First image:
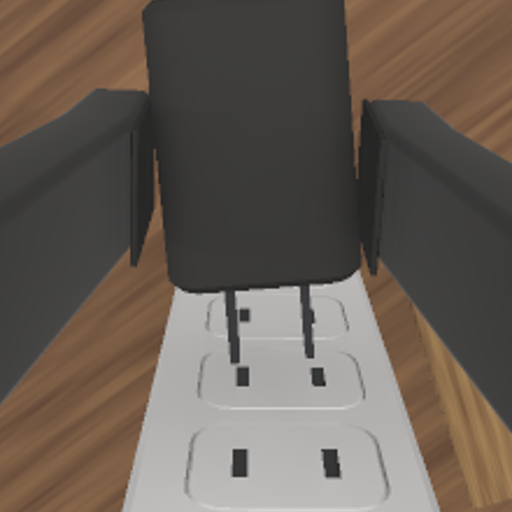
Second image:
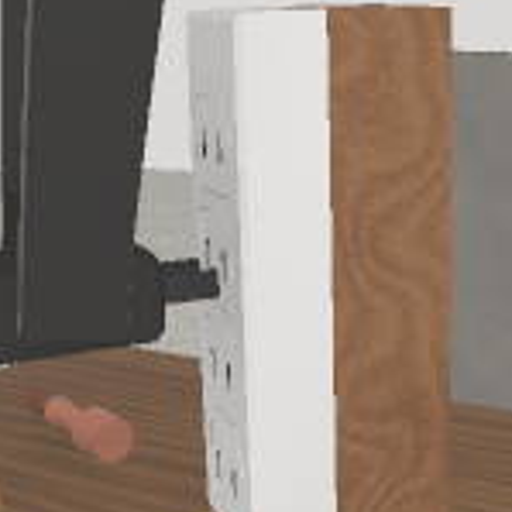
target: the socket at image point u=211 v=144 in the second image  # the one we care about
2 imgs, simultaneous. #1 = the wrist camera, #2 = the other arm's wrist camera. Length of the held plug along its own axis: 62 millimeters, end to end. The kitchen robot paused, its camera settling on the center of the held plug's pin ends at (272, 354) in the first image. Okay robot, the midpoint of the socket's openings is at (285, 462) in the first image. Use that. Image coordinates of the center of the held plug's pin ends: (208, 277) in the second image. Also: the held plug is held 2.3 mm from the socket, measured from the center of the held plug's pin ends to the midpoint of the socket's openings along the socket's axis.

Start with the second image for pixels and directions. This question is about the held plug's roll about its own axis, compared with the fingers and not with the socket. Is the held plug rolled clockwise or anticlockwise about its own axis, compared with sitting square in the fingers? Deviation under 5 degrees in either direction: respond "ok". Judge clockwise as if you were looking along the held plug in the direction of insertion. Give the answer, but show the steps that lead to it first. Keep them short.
Across its leading end, its midline runs from (207, 263) to (208, 290)
Square in the fingers, that would run from (207, 263) to (208, 290)
So it's rolled about 0°
=> ok

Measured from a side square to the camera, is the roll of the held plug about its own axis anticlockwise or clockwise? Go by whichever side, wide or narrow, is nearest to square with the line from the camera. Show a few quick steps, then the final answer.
Across its leading end, its midline runs from (207, 263) to (208, 290)
Square to the camera, that would run from (206, 263) to (210, 291)
So it's rolled about 14° clockwise
=> clockwise

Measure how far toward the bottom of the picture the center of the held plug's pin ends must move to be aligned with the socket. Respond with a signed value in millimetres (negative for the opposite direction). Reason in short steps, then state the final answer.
Leading end at (208, 277), socket at (211, 144)
Gap along the axis ≈ 2.3 mm
Pushed straight in, it lands at (218, 276)
Its miss has a component of 131.3 px toward the bottom of the picture
Scale that way ≈ 4.51 px/mm
Offset = 131.3 / 4.51 = 29.1 mm
=> -29.1

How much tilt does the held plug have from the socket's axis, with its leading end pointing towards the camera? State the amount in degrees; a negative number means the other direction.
-5

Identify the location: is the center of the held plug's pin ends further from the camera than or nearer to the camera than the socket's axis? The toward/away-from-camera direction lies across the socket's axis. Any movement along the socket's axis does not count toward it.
further

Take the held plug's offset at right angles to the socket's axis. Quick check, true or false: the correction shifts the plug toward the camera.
True
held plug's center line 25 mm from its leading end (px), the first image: (260, 214)
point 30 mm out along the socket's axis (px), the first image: (288, 256)
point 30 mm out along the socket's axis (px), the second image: (76, 156)
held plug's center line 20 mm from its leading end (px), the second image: (122, 288)
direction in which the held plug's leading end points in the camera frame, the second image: [0.90, -0.16, 0.40]
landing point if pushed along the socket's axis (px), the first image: (272, 367)
